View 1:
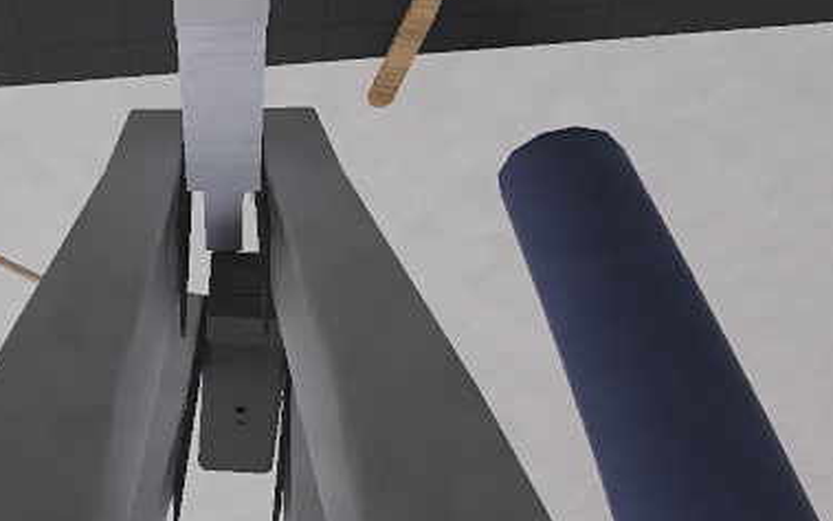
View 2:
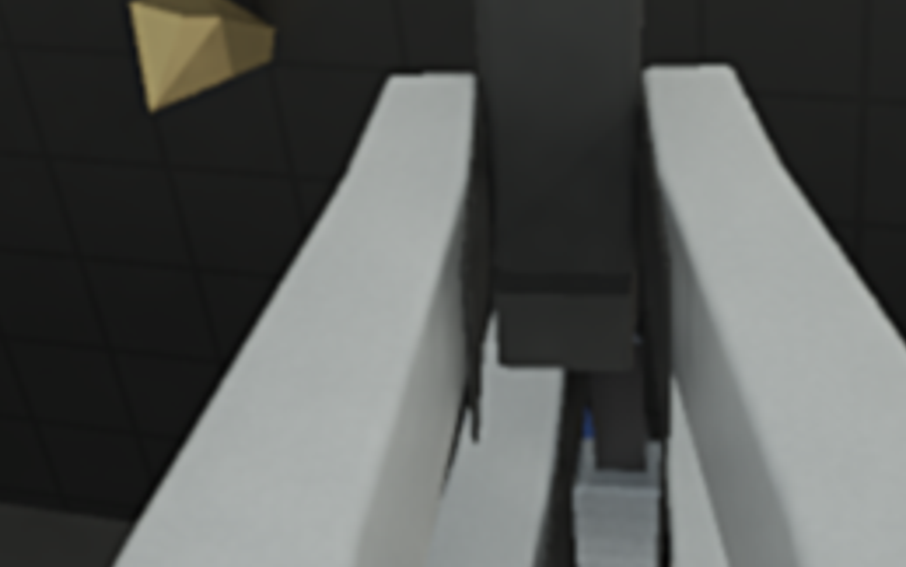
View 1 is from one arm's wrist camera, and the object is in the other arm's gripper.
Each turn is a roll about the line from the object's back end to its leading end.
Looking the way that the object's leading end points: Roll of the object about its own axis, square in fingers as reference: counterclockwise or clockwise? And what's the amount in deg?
4.8° clockwise

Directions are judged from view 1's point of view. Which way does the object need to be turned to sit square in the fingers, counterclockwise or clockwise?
Clockwise

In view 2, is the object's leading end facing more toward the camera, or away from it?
Away

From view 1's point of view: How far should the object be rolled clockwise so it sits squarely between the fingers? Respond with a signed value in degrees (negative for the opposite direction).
4.8
